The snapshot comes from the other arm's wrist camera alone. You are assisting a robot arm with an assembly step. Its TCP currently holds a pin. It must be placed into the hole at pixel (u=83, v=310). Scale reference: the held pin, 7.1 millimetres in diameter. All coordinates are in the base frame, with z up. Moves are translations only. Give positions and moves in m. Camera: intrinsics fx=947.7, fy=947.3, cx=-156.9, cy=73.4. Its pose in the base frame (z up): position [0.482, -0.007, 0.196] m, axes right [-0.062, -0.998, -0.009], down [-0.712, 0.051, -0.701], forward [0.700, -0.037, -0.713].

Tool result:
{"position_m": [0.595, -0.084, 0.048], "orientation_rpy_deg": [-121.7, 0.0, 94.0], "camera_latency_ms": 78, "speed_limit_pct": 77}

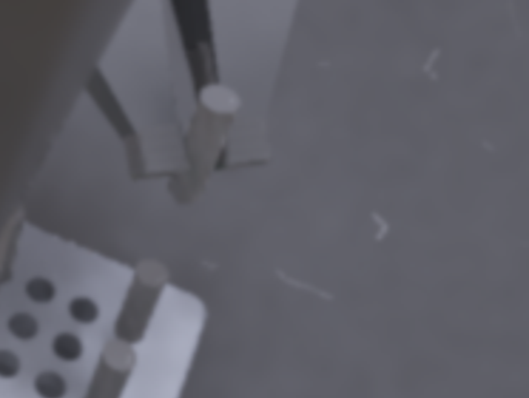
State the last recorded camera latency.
78 ms
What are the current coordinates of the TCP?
[0.595, -0.084, 0.048]
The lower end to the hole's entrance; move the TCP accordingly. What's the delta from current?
[0.001, 0.013, -0.044]
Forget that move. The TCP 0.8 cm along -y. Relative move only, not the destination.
[0.000, -0.008, 0.000]
